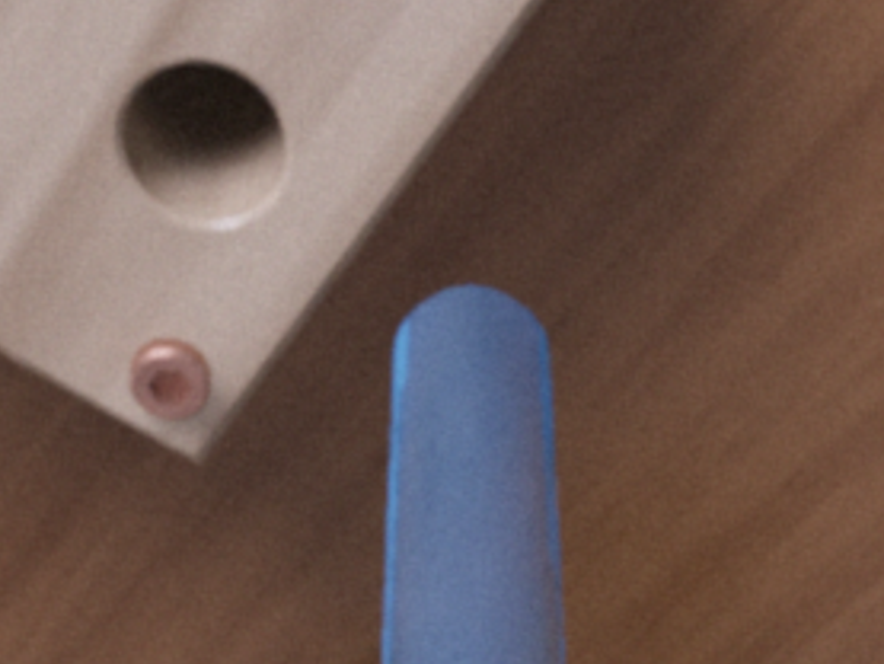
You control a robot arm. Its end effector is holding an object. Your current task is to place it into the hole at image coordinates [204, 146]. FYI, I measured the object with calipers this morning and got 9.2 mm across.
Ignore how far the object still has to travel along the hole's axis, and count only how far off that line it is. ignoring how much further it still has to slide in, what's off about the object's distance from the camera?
it's too far
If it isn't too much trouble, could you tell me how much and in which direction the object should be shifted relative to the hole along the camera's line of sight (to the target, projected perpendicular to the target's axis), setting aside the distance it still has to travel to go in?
4.9 mm toward the camera
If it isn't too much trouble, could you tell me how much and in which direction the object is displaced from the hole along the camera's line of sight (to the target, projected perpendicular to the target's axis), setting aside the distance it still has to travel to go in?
4.9 mm away from the camera
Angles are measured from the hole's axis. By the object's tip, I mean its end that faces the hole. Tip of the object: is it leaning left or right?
Right.
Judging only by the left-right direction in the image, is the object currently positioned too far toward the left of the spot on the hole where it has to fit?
No
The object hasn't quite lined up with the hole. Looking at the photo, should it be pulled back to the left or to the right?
It should be pulled back to the left.
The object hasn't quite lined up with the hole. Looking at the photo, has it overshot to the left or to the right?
It has overshot to the right.
